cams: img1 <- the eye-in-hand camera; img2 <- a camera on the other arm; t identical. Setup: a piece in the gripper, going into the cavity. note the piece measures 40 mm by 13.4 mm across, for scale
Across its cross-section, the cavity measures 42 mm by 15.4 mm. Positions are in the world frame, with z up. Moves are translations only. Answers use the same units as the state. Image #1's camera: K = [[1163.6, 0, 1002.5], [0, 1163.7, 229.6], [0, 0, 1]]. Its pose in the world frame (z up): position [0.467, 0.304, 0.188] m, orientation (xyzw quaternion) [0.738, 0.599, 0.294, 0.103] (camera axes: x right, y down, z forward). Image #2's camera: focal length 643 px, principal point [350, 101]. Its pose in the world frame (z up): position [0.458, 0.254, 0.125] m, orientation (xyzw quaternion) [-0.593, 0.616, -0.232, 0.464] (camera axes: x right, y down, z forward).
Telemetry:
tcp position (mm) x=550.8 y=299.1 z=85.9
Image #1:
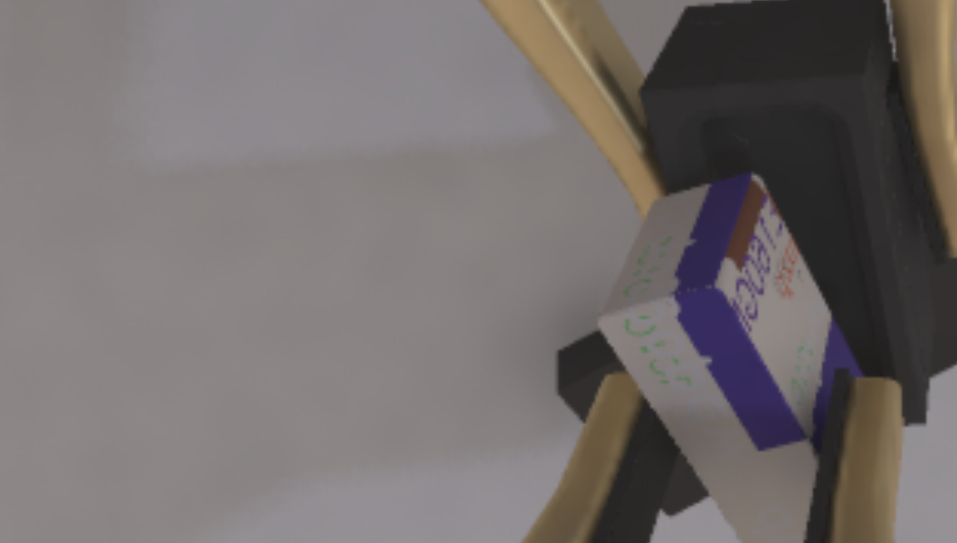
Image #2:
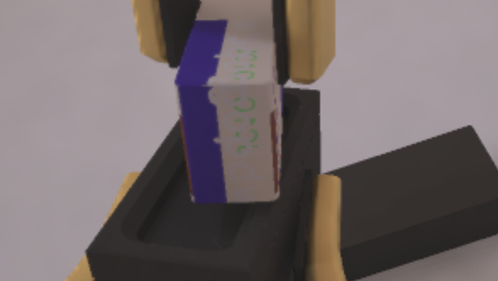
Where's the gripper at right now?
x=550.8 y=299.1 z=85.9
